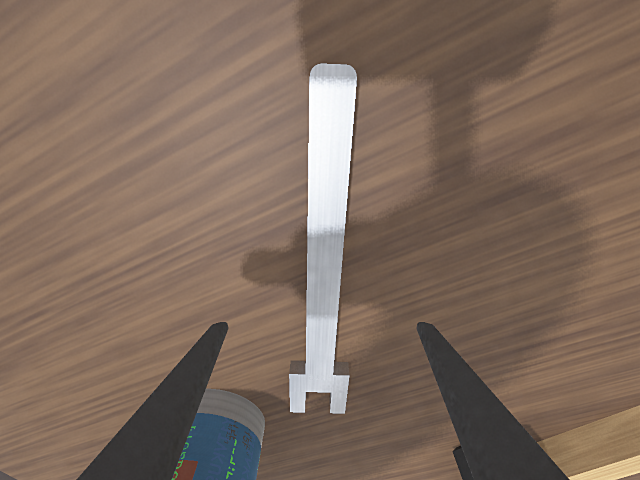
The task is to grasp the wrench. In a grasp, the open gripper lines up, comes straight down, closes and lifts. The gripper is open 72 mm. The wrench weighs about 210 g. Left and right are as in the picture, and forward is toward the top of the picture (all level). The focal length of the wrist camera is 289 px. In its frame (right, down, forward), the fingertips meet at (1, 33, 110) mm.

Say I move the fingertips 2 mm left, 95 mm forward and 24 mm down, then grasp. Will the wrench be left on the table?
Yes

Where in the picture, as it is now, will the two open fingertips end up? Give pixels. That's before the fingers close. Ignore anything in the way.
(197, 33) and (437, 32)

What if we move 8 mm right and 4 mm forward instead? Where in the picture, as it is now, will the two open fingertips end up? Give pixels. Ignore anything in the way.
(247, 318) and (438, 318)
